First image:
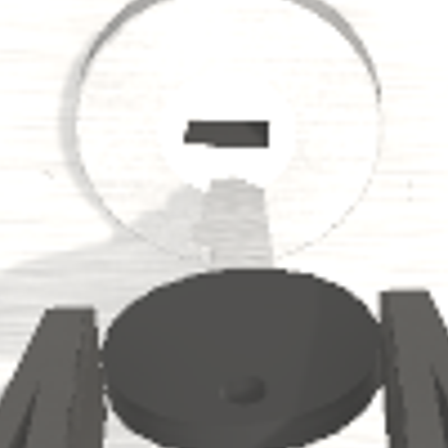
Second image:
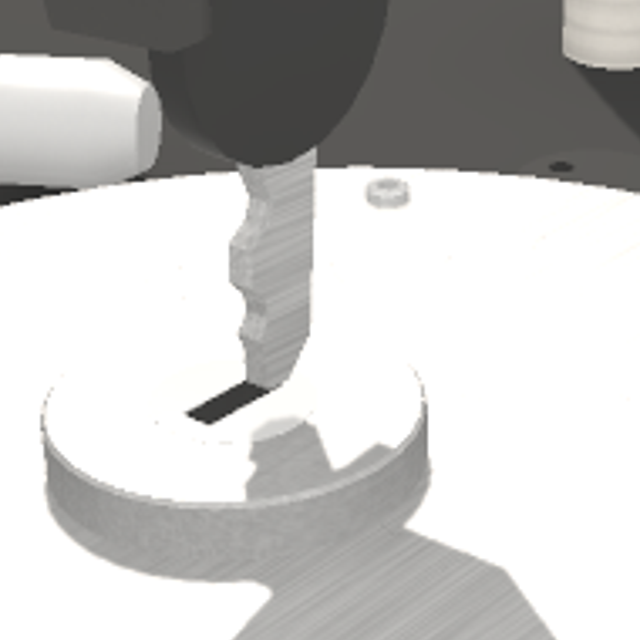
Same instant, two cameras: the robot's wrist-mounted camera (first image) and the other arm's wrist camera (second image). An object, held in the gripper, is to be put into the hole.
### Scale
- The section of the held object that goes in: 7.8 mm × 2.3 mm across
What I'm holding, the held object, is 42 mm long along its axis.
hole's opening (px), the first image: (227, 133)
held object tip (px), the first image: (223, 186)
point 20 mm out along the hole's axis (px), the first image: (218, 234)
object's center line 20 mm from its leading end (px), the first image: (234, 292)
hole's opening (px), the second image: (233, 399)
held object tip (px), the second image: (267, 380)
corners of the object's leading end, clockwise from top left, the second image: (246, 381), (265, 371), (288, 380), (269, 389)
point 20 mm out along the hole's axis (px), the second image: (219, 170)
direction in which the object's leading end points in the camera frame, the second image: [-0.03, 0.89, 0.46]
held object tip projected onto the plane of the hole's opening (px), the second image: (269, 417)
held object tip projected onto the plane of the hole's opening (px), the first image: (224, 170)
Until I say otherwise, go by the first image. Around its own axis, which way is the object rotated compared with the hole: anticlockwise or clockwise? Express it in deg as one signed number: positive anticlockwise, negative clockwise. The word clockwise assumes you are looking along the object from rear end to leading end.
5
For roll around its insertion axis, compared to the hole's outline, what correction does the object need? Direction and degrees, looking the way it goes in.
Clockwise 5°
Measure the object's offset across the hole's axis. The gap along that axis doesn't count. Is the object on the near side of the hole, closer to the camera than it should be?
No
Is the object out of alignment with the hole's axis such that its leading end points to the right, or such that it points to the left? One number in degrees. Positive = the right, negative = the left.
-5
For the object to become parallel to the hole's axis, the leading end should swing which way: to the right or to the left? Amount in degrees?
5° right
